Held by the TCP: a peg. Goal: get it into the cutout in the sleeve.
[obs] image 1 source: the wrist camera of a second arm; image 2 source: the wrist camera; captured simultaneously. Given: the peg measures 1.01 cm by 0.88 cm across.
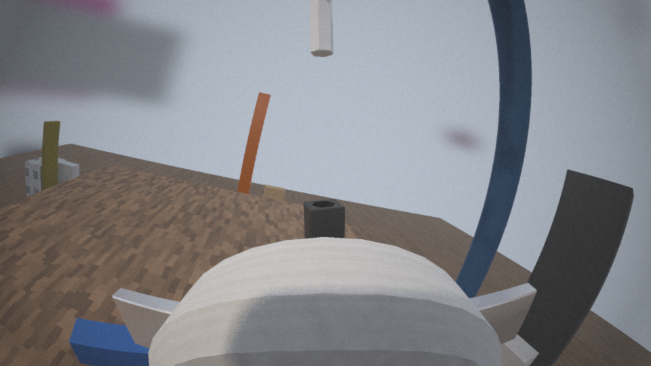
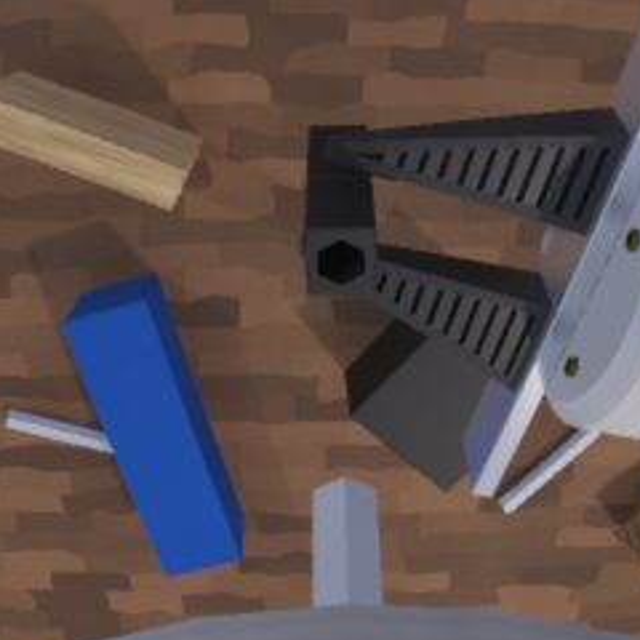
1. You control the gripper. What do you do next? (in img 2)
It's lined up and straight, so slide it straight in.
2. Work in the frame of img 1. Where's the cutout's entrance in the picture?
(323, 204)
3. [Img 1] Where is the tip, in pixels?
(321, 54)
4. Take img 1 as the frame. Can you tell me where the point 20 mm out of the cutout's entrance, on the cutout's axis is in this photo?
(323, 157)
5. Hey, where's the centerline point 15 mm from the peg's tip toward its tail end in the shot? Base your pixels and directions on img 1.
(321, 22)
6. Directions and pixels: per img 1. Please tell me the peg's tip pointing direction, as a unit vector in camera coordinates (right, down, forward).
[0.01, 0.98, 0.21]
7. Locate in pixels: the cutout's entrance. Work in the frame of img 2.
(341, 262)
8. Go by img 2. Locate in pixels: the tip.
(345, 499)
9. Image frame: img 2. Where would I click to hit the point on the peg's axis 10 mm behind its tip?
(346, 552)
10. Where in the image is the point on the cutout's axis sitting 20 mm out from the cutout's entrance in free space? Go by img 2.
(342, 322)
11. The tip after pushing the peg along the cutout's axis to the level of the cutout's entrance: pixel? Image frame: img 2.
(339, 262)
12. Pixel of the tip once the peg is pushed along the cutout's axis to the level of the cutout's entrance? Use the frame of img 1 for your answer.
(323, 203)
